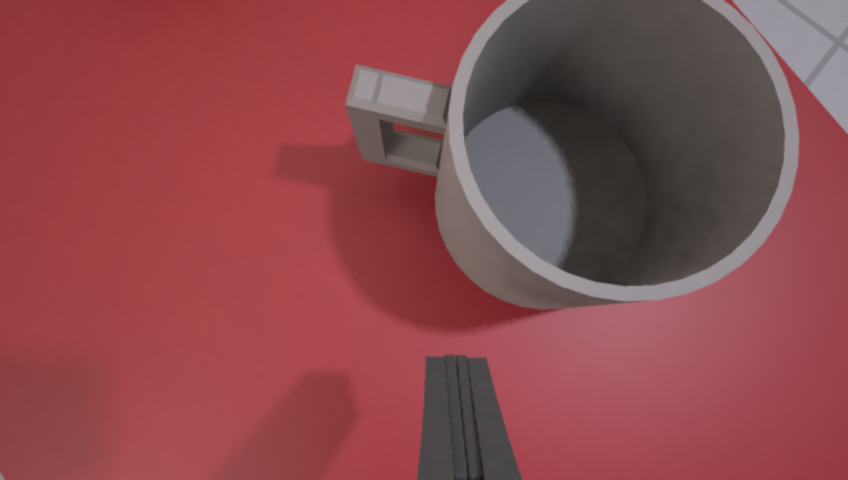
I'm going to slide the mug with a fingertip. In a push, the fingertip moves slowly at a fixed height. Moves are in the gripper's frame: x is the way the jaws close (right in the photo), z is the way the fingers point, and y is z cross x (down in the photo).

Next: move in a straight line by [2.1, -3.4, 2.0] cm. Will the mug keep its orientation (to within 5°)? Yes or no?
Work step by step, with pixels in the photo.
The push goes from [453, 384] to [541, 222].
In the photo, it goes mostly up.
The center of mass is at [551, 173]. Projected to the push's height, it's at [592, 128].
The push's line passes through the center of mass.
Pushing up, through the center of mass, slides it with almost no turn.
Answer: Yes
